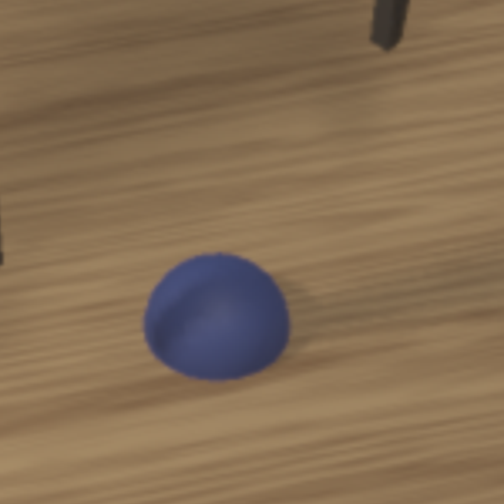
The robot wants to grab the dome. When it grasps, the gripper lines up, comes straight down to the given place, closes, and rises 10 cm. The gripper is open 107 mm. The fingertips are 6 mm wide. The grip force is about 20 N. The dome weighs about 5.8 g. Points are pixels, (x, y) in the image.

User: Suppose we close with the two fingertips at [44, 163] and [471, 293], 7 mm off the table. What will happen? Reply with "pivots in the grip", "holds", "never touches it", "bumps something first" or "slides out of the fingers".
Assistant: never touches it
